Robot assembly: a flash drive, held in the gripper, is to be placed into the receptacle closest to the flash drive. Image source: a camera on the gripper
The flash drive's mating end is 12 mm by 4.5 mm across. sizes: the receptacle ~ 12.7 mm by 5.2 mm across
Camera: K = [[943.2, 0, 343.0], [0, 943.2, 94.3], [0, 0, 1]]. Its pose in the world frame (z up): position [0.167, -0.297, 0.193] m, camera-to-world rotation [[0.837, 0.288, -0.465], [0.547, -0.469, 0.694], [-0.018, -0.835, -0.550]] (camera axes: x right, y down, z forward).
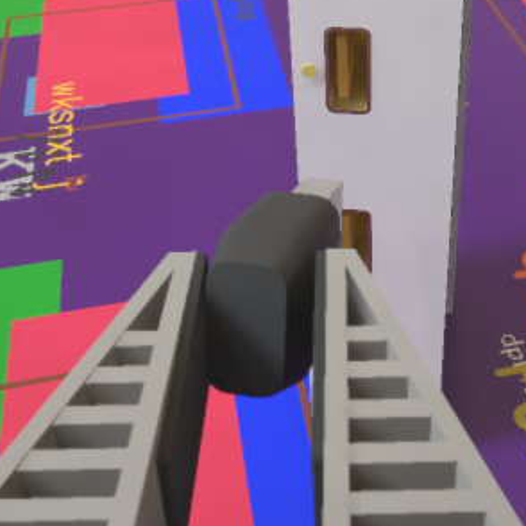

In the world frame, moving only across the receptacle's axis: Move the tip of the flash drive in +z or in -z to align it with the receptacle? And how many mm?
4.0 mm +z
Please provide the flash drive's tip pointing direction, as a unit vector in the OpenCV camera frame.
[0.20, -0.15, 0.97]
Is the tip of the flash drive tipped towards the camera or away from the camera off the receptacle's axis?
away
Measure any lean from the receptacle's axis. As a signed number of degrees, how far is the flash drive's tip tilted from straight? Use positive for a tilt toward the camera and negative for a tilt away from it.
-23°
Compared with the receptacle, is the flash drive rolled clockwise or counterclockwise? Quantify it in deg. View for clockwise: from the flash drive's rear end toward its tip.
0°
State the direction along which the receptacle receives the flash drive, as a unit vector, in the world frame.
[-0.45, 0.89, 0.00]
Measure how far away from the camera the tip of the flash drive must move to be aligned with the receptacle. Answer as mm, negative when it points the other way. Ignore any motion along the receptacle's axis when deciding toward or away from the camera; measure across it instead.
-3.9
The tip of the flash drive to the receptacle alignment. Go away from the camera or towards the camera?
towards
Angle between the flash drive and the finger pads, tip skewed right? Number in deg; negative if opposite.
12
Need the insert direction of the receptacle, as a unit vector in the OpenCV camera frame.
[0.11, -0.55, 0.83]
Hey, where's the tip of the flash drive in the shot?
(322, 229)
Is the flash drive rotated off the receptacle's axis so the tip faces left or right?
right
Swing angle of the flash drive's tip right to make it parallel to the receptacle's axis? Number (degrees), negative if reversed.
-10
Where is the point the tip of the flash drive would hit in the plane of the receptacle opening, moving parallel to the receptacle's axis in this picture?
(347, 96)
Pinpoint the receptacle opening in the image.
(348, 71)
